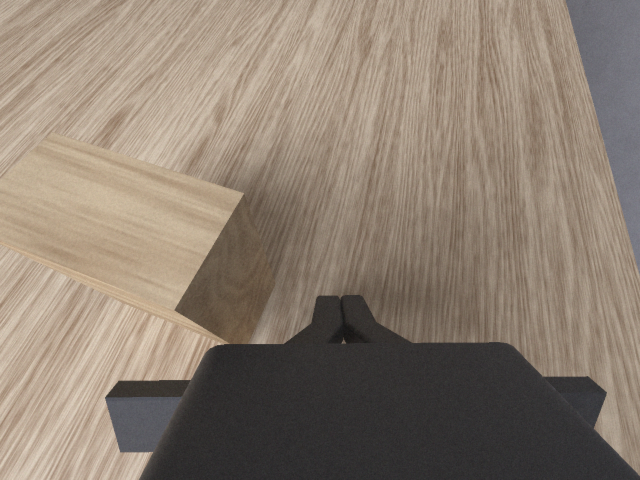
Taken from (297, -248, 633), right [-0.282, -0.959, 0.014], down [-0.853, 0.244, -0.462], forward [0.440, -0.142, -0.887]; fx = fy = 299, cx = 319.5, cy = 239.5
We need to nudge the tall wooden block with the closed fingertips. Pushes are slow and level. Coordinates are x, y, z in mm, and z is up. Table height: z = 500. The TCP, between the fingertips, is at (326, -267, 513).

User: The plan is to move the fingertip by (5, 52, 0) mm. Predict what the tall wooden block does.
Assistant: It slides, and turns clockwise by about 25° (seen from above).
